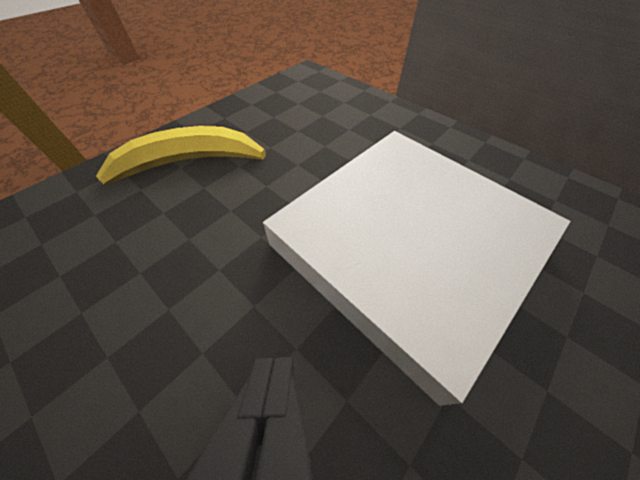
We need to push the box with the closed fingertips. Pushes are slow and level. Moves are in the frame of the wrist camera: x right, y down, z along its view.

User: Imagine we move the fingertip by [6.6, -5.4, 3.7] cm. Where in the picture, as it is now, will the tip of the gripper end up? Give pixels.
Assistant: [383, 262]

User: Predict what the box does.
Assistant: It slides along with almost no turn.

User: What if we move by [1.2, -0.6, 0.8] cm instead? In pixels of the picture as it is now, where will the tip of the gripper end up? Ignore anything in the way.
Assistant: [298, 353]

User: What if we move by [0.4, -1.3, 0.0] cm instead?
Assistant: [281, 345]
